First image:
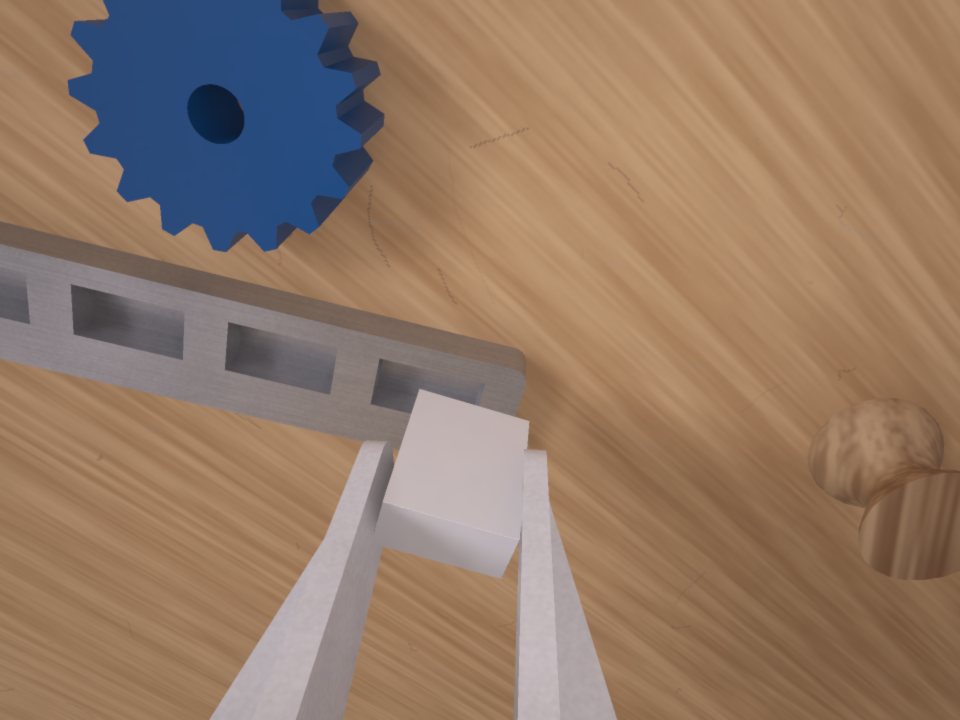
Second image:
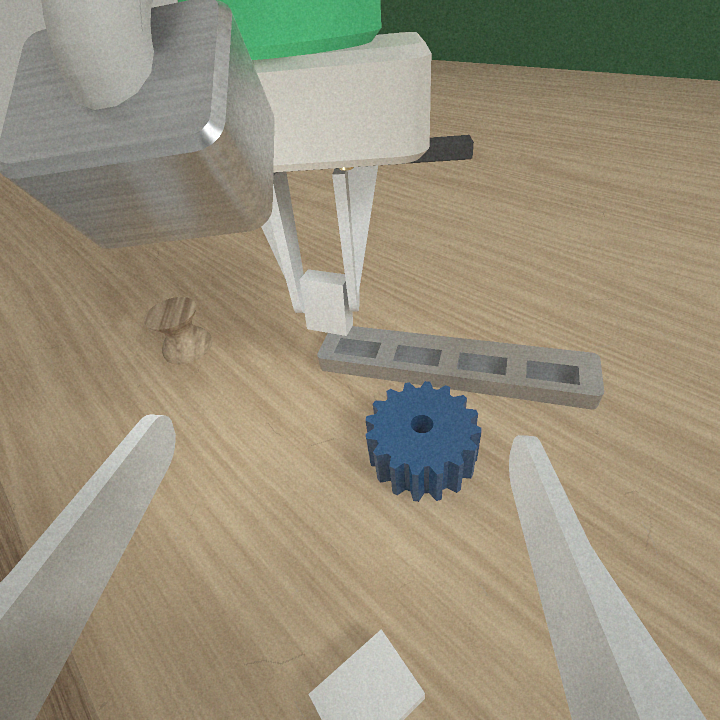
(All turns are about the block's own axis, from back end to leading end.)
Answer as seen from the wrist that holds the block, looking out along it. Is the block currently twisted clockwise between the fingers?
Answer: yes

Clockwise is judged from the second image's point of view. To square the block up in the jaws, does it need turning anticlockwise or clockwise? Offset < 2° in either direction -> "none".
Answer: anticlockwise

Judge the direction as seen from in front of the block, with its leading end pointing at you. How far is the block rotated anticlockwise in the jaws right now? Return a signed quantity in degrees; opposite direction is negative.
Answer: +15

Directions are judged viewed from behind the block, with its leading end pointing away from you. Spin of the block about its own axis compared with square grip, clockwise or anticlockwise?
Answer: clockwise
